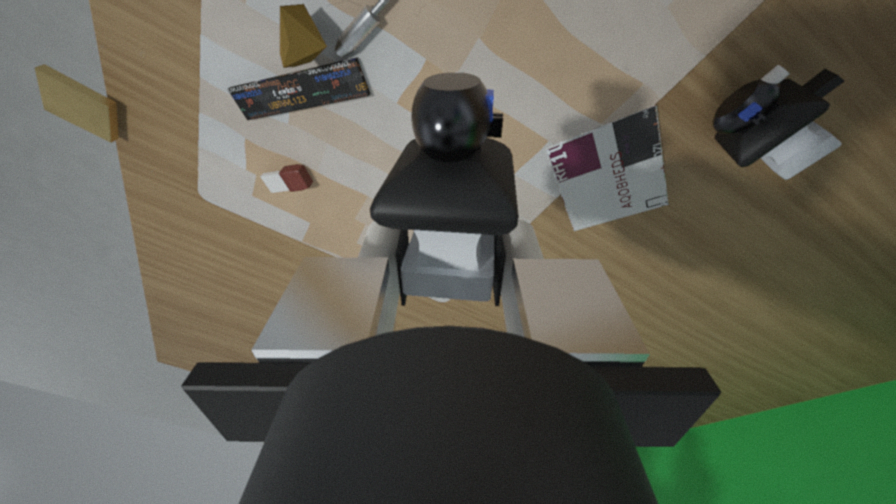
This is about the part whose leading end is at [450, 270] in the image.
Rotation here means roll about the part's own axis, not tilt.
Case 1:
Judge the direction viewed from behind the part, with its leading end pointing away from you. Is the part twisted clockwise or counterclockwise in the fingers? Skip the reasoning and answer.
clockwise

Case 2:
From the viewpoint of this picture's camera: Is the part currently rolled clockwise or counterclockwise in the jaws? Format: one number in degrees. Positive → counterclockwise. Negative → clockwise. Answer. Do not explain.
-5.9

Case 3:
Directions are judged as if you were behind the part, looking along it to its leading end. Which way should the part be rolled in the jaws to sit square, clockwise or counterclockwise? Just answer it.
counterclockwise
